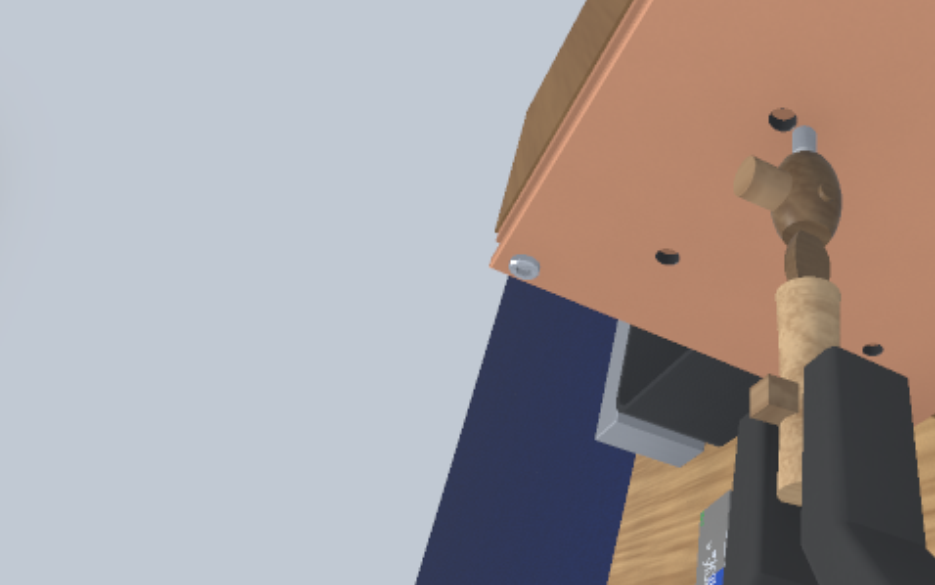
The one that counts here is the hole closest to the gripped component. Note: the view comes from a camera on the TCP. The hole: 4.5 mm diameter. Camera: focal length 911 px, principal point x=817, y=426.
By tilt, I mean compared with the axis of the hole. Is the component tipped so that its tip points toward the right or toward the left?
Its tip points toward the left.
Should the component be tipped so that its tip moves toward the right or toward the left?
Its tip should move toward the right.
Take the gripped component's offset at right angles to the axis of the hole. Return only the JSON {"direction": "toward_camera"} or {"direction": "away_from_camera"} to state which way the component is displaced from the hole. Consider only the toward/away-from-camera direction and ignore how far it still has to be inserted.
{"direction": "away_from_camera"}
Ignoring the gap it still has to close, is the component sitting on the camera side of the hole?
No
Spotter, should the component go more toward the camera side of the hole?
Yes
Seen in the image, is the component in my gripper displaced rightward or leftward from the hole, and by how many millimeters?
Rightward, 3.6 mm
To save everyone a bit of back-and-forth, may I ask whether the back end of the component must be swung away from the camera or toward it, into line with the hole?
Toward
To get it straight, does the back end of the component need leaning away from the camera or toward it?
Toward the camera
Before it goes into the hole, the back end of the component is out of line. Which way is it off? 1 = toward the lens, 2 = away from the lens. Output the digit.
2
